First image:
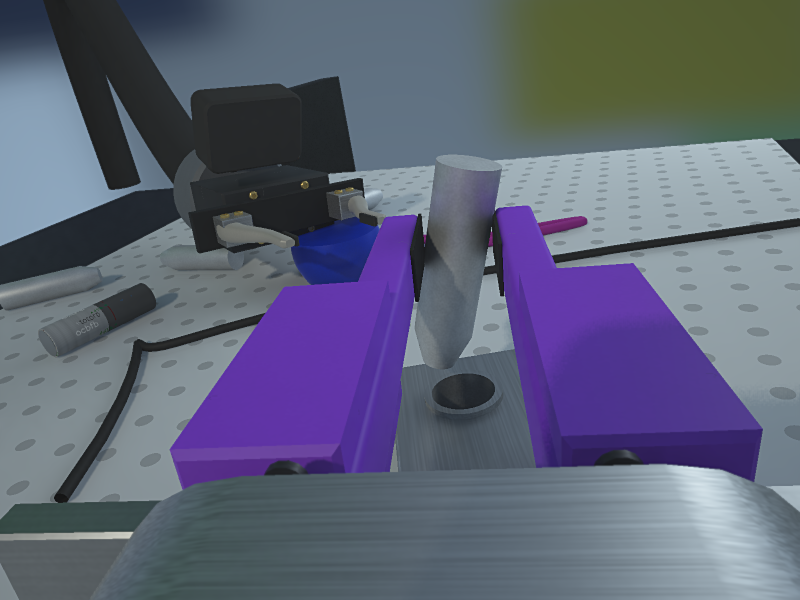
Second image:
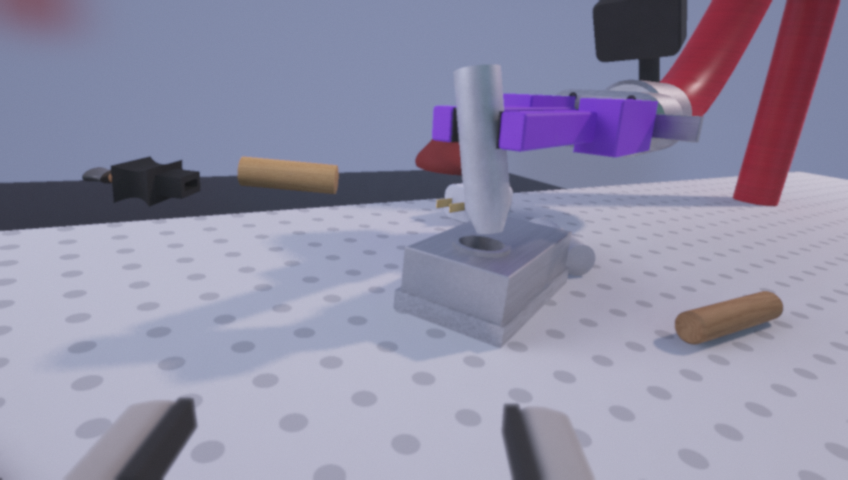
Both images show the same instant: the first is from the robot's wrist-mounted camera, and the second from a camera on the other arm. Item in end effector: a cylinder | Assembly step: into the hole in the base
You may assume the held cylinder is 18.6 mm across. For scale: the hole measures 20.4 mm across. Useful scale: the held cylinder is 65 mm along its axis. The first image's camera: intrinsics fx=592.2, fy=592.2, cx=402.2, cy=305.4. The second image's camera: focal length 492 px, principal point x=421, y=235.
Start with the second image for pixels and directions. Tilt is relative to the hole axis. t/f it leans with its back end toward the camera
false
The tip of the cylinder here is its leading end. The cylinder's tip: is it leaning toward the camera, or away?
toward
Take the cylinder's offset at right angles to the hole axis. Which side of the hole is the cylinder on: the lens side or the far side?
the lens side
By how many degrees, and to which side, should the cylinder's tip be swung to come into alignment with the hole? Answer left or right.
12 degrees, left
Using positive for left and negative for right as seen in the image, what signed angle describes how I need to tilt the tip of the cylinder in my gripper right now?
12°
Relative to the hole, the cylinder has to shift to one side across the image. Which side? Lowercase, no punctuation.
left
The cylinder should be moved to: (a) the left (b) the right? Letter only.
a
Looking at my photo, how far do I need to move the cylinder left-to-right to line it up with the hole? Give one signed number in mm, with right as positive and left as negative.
-2.7 mm
